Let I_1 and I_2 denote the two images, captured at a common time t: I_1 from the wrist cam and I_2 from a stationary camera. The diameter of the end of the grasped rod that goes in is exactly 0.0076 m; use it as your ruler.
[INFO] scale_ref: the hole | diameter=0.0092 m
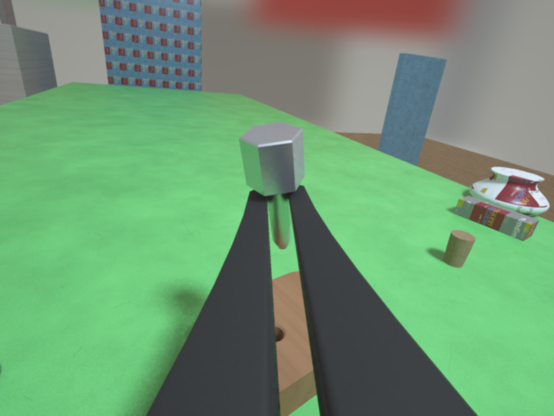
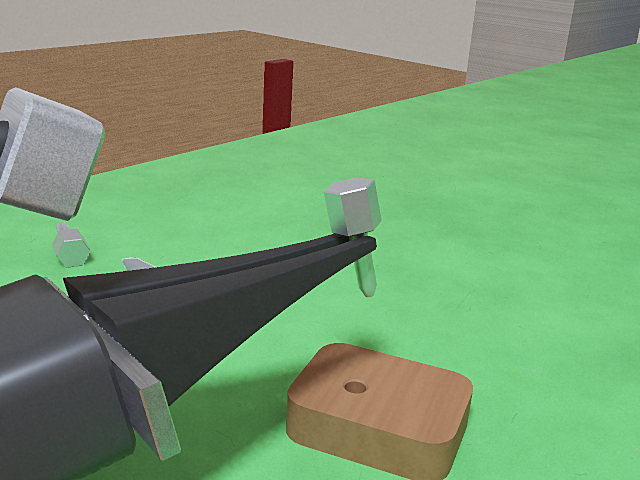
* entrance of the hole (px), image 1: (273, 332)
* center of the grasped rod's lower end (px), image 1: (282, 246)
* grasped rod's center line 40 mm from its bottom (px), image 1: (273, 152)
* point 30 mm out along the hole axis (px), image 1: (280, 276)
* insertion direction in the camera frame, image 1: [-0.10, 0.91, 0.41]
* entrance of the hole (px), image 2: (355, 386)
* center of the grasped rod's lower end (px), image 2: (369, 295)
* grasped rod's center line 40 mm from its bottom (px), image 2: (352, 201)
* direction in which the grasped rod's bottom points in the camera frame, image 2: [0.19, 0.93, 0.33]
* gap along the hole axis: 42.2 mm
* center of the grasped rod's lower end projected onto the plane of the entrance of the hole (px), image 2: (360, 384)
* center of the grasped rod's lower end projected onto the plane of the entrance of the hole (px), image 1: (273, 327)
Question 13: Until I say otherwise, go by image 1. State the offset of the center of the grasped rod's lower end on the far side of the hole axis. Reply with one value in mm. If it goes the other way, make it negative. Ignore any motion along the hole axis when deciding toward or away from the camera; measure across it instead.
2.9
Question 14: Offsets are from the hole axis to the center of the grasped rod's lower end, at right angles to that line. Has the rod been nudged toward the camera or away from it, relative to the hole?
Away from it
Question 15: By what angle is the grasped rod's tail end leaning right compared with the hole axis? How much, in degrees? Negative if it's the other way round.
-10
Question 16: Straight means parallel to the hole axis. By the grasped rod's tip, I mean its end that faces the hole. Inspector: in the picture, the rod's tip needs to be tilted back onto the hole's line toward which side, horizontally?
Left
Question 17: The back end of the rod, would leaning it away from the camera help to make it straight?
Yes
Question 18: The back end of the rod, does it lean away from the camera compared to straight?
No
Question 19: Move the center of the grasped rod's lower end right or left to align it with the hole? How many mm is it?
right, 0.5 mm
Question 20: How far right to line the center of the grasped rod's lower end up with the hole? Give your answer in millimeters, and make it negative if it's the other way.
0.5
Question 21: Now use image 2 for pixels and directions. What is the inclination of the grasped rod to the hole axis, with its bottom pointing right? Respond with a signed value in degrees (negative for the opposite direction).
15
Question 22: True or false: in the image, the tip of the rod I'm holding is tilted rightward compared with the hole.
True
